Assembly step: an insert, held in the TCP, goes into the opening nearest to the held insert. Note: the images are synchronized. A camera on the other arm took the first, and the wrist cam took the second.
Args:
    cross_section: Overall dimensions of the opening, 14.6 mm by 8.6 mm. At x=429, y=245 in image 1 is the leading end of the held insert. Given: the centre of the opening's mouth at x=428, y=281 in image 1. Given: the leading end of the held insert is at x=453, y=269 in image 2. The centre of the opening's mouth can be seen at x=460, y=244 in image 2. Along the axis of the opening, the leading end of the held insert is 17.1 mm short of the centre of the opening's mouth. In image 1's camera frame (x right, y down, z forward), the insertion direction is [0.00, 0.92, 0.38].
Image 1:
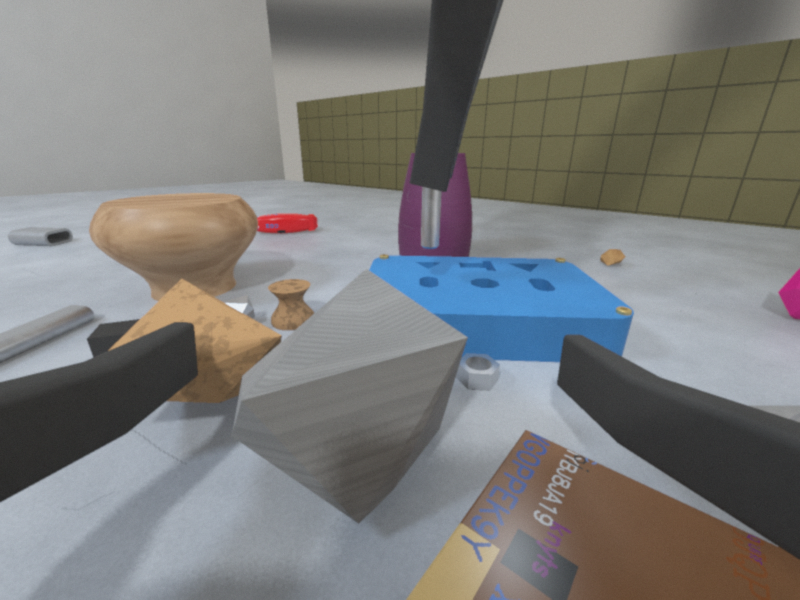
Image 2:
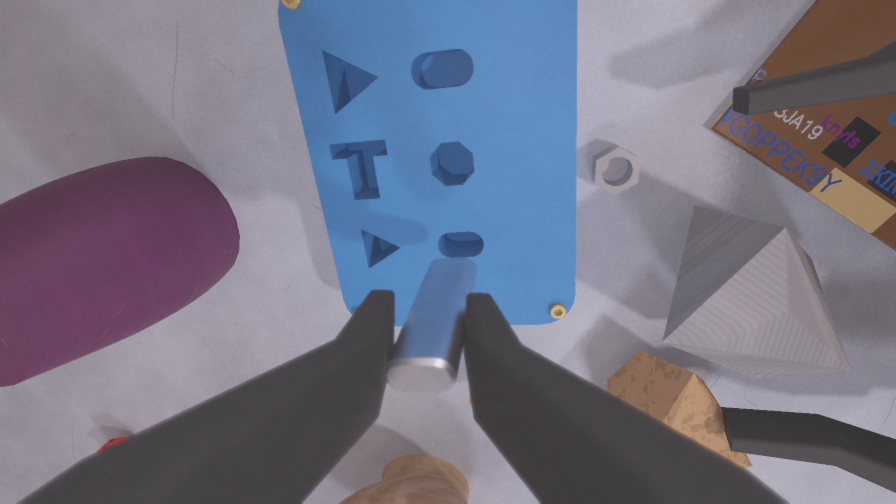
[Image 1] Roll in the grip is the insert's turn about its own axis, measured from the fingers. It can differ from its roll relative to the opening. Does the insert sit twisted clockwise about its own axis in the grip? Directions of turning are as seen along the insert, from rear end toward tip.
no
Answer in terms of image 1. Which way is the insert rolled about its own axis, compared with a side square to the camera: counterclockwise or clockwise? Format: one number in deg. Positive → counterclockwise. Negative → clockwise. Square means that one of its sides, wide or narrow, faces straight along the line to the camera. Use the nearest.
2
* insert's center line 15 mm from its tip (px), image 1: x=430, y=211
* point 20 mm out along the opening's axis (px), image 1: x=430, y=238
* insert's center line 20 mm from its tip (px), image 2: x=441, y=305
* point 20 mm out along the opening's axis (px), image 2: x=451, y=272
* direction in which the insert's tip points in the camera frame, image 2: [0.14, -0.40, 0.90]
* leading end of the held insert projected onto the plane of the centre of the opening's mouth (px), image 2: x=460, y=245
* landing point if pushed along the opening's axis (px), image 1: x=428, y=281
